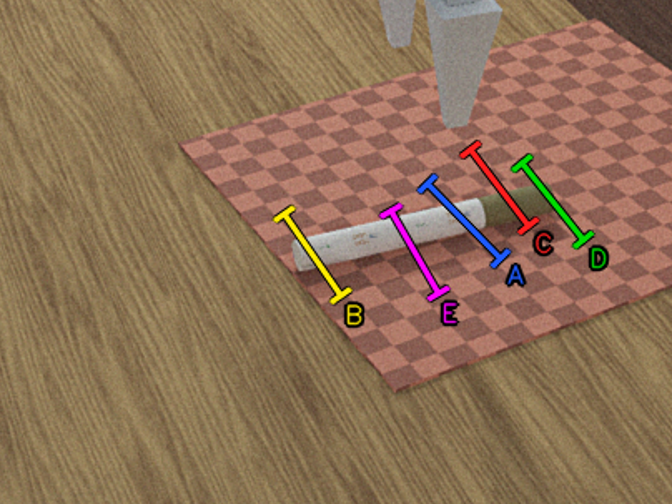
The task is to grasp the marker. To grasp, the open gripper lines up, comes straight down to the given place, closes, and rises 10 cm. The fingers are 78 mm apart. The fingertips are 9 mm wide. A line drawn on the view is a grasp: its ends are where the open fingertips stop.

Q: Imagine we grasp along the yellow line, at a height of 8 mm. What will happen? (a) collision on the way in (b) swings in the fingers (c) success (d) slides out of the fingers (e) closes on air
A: c
